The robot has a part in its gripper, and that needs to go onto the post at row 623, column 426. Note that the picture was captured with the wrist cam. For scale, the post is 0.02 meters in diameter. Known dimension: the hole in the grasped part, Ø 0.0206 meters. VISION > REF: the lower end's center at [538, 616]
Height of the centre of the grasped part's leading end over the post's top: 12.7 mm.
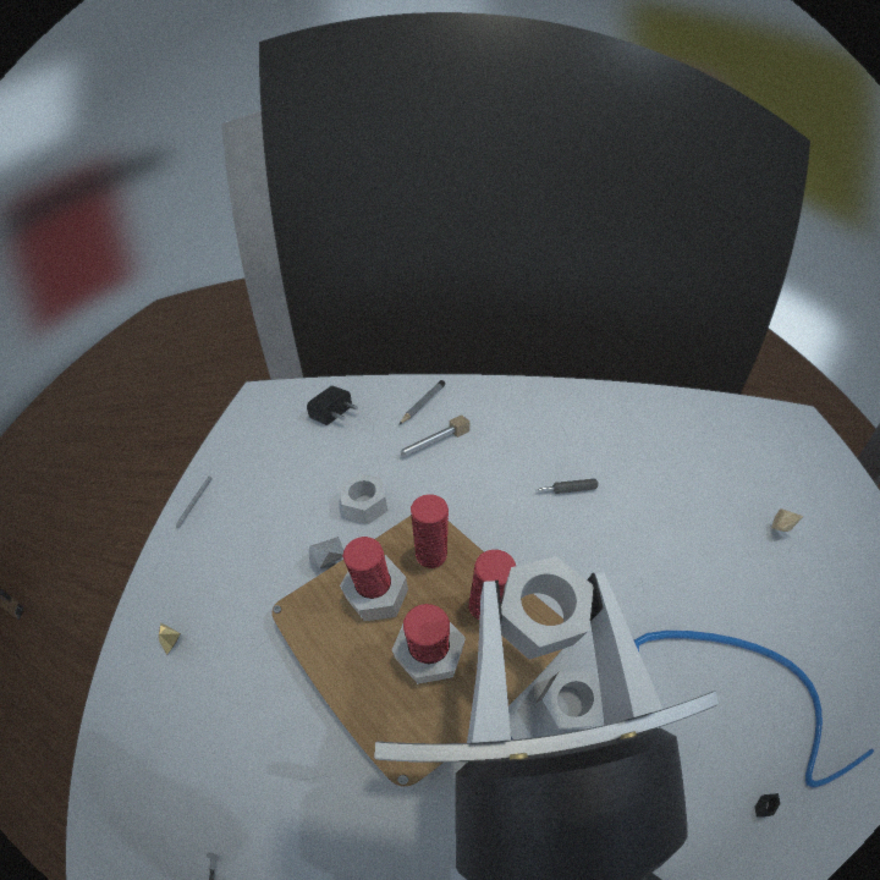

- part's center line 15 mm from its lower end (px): [547, 601]
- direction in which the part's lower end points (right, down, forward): [0.01, 0.73, 0.68]
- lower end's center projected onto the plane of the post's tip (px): [531, 627]

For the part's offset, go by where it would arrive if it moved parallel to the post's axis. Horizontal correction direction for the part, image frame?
left

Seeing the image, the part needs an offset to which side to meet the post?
The left

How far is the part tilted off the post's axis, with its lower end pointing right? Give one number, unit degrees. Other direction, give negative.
0
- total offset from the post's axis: 44.2 mm
